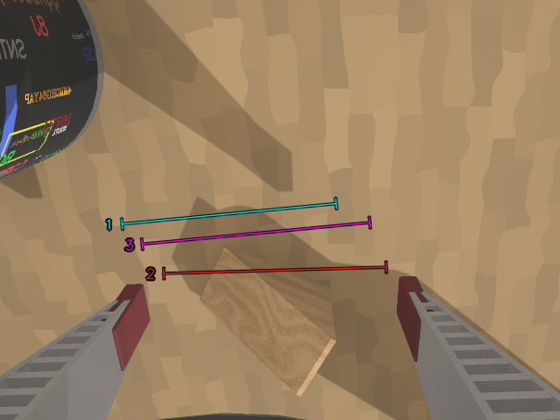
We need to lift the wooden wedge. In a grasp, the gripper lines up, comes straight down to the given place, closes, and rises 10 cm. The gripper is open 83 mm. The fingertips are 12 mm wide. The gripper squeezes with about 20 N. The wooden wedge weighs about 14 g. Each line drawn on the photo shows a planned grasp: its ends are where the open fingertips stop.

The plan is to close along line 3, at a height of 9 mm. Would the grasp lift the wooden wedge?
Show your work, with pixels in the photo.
Open fingertips: [142, 244] and [369, 222]
Way in: clear.
Between the pads: nothing. They close 6 mm to the side of it.
Answer: No.
